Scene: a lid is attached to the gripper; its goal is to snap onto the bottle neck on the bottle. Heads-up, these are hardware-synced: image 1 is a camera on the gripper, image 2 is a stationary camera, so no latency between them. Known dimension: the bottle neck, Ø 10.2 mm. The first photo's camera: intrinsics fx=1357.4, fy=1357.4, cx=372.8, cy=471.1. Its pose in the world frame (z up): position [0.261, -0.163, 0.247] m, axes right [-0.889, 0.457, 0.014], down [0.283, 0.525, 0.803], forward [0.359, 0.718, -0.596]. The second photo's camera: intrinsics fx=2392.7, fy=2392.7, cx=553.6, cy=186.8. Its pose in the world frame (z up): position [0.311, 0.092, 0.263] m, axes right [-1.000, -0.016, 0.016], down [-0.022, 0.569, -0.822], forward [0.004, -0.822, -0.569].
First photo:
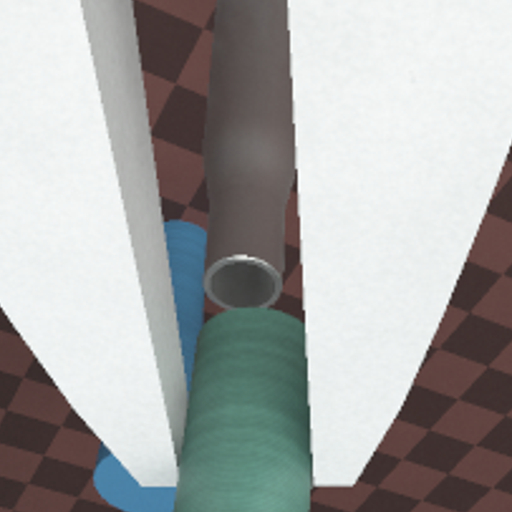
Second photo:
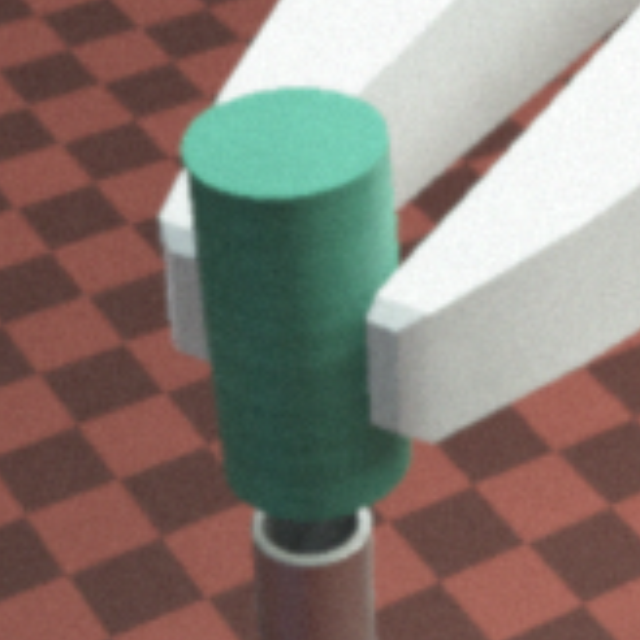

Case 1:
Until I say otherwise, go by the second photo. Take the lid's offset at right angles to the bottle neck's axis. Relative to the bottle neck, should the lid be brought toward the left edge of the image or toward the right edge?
It should be brought toward the left edge.
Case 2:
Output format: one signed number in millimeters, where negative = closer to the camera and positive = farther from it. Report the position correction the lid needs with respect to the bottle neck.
2.6
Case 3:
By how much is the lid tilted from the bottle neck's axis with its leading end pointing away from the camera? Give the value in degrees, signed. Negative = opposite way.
-1
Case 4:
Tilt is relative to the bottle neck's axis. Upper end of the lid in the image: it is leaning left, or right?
left
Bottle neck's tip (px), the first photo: (242, 285)
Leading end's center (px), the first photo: (258, 347)
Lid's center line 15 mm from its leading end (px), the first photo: (248, 442)
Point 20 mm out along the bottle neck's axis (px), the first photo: (235, 406)
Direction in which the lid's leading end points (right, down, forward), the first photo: [0.03, -0.81, 0.59]
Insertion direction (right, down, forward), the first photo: [-0.01, -0.80, 0.60]
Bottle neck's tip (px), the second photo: (310, 522)
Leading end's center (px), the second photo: (318, 460)
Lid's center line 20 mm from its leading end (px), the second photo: (298, 261)
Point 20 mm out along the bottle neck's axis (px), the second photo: (300, 336)
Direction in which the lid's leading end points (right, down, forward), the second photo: [0.02, 0.83, 0.56]
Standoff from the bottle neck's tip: 9.1 mm
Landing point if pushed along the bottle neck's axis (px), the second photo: (322, 542)
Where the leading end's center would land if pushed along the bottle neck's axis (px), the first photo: (260, 294)
